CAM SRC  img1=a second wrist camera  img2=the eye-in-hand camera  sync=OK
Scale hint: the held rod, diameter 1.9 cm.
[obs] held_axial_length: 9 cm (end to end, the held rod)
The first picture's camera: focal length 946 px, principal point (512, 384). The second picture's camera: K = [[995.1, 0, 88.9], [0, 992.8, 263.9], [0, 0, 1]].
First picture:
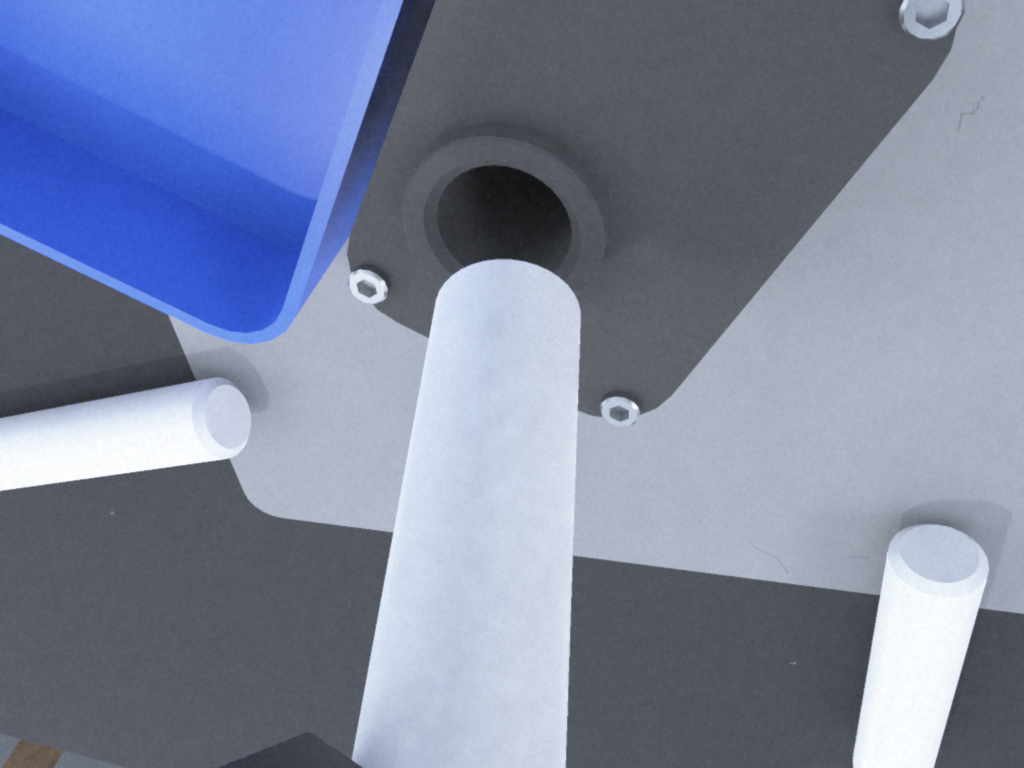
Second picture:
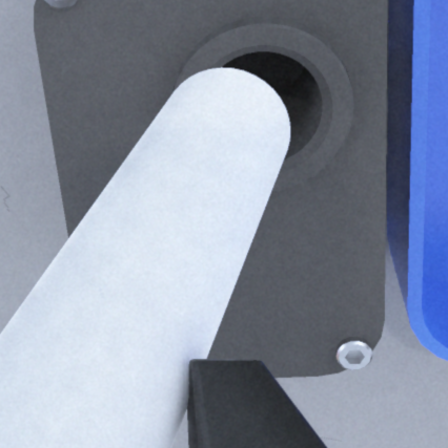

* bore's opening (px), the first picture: (500, 233)
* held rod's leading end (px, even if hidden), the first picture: (508, 304)
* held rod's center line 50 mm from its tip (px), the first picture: (470, 659)
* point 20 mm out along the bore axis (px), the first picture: (460, 322)
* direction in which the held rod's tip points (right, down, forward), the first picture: [0.07, -0.74, 0.67]
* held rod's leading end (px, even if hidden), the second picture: (228, 124)
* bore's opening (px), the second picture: (261, 113)
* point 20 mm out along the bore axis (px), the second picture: (264, 164)
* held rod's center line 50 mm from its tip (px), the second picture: (137, 293)
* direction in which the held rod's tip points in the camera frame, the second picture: [0.31, -0.48, 0.82]
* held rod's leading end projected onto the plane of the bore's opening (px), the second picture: (228, 101)
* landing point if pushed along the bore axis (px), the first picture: (526, 262)
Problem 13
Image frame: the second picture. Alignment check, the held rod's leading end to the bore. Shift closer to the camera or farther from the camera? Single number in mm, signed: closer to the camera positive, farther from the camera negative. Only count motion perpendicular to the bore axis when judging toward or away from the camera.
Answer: -2.3
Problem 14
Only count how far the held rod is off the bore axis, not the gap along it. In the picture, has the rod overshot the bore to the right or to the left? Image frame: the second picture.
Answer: It has overshot to the left.
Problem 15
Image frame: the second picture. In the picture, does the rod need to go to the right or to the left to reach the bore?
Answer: It needs to go to the right.
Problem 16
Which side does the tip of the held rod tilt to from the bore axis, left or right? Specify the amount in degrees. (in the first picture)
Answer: left, 11 degrees
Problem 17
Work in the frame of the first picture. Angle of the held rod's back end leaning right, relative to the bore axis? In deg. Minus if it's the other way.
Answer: 11
